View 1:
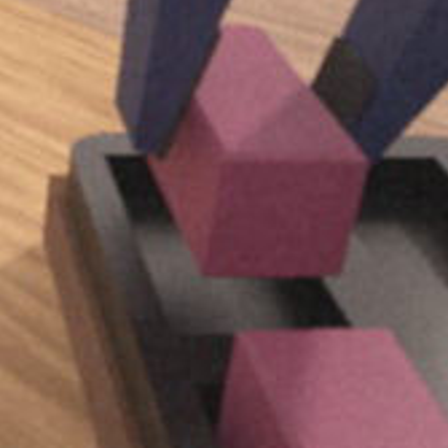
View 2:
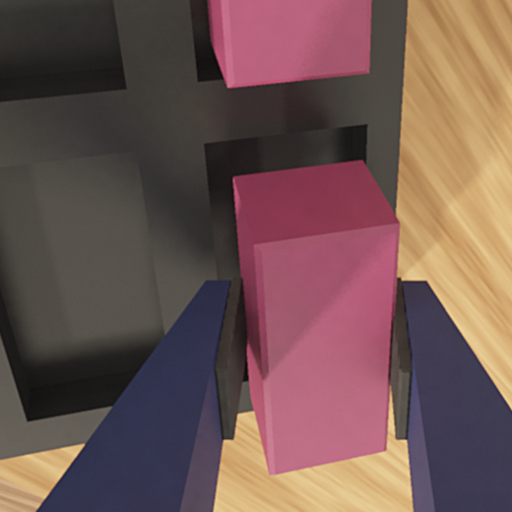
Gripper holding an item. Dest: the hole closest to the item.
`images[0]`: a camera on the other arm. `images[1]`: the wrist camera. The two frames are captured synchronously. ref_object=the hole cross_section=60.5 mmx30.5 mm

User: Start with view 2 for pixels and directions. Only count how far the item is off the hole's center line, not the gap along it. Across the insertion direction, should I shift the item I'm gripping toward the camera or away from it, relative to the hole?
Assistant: I should shift it away from the camera.
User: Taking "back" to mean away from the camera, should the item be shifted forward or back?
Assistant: back
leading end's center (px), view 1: [224, 196]
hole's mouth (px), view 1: [214, 232]
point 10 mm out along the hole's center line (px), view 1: [223, 184]
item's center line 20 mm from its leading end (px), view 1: [242, 94]
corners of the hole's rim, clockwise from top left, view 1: [102, 153], [245, 155], [355, 331], [174, 334]
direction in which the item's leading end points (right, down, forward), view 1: [-0.08, 0.89, 0.46]
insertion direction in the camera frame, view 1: [-0.08, 0.89, 0.45]
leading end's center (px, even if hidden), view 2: [301, 284]
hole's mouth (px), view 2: [291, 265]
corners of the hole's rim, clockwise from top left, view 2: [203, 143], [367, 123], [360, 360], [227, 385]
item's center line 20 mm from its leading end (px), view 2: [326, 354]
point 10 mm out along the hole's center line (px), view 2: [302, 295]
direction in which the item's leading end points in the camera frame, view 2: [-0.26, -0.53, 0.81]
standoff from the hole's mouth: 9 mm
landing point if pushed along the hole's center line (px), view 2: [291, 258]
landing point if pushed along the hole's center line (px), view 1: [217, 237]
